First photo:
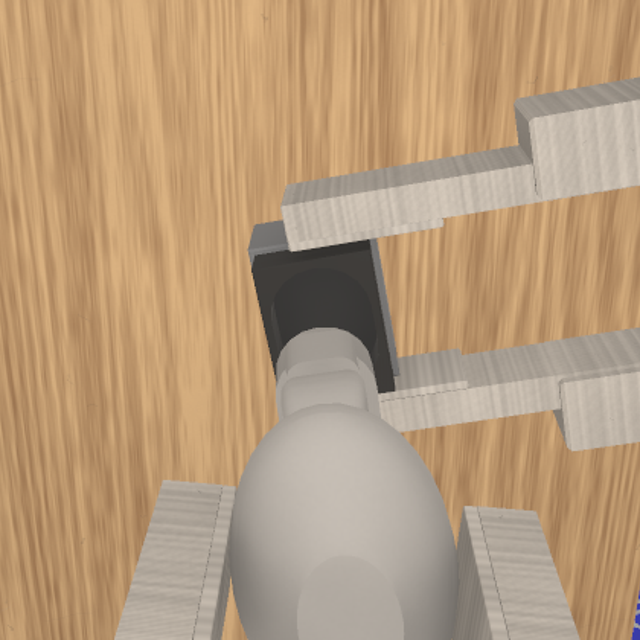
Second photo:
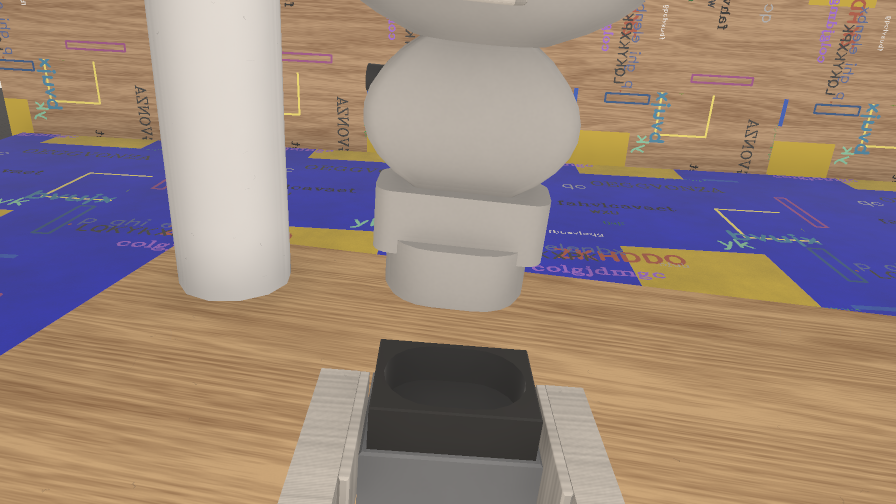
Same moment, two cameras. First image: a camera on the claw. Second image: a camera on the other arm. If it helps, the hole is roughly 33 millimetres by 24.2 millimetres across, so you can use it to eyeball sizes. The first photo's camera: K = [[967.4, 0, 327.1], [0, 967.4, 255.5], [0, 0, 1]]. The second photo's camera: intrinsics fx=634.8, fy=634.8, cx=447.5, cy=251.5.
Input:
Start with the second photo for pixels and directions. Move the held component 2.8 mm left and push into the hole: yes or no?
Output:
No. That move goes the wrong way. Swing the held component's tail end 3 degrees farther from the camera, pivoting on its leading end. Twist it 3 degrees counterclockwise, as seen from its tail end. Move the held component 2.8 mm right. Then slide it straight in.
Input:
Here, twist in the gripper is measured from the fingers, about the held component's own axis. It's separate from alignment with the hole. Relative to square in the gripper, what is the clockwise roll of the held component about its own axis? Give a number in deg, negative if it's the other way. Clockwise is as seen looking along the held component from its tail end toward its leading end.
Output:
-13
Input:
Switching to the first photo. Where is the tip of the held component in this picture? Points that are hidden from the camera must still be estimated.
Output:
[326, 387]
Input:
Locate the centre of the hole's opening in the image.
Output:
[325, 332]
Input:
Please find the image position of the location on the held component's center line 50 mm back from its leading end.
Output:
[339, 519]
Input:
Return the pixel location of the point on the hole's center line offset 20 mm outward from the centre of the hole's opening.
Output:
[324, 369]
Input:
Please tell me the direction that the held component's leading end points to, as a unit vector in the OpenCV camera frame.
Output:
[-0.05, -0.32, 0.95]
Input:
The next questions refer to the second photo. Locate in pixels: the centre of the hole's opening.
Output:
[455, 375]
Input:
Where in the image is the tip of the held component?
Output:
[452, 285]
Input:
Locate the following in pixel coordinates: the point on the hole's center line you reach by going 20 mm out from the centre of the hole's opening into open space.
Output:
[464, 299]
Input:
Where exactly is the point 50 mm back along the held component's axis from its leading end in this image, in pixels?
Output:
[479, 48]
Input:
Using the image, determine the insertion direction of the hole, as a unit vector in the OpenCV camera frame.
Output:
[-0.09, 0.92, 0.39]
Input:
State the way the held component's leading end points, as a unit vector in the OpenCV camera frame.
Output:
[-0.09, 0.89, 0.44]
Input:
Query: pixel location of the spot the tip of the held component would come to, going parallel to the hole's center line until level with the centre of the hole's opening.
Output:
[443, 375]
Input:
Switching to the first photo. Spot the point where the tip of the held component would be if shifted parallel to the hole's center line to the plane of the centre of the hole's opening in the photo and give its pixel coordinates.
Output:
[327, 343]
